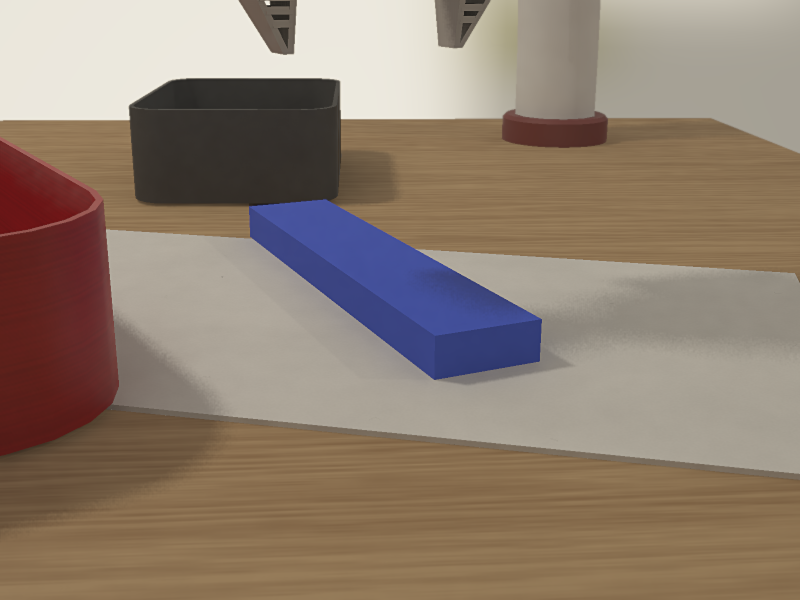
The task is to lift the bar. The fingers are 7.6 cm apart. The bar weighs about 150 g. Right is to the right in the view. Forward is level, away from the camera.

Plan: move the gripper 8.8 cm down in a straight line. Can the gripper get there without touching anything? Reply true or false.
true
